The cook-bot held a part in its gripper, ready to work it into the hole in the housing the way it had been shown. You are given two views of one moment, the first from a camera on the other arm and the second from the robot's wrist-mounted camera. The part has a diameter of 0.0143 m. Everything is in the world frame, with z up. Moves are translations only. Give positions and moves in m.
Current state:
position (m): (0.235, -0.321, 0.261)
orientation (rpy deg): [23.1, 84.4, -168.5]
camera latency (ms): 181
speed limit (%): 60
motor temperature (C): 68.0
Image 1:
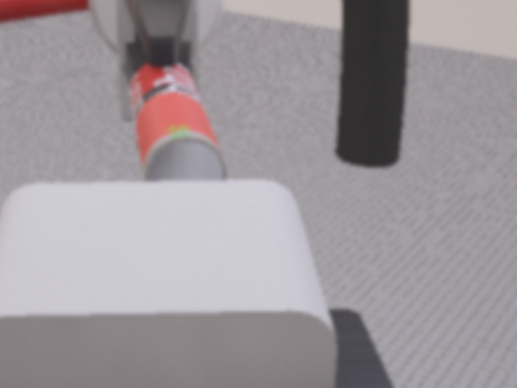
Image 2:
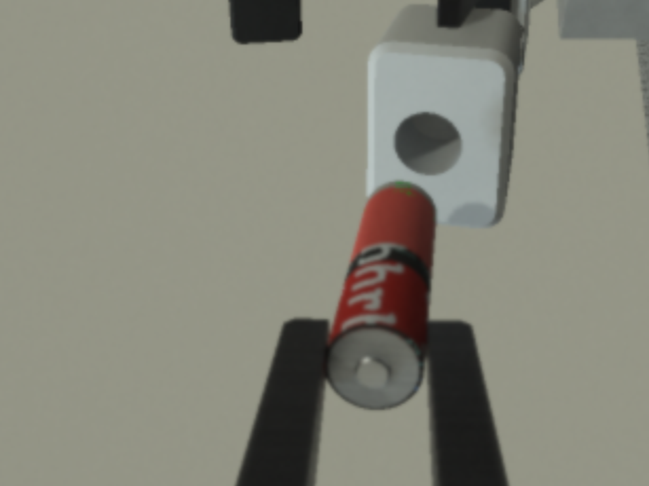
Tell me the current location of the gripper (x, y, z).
(0.235, -0.321, 0.261)
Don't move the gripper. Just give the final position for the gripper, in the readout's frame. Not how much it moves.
(0.235, -0.321, 0.261)
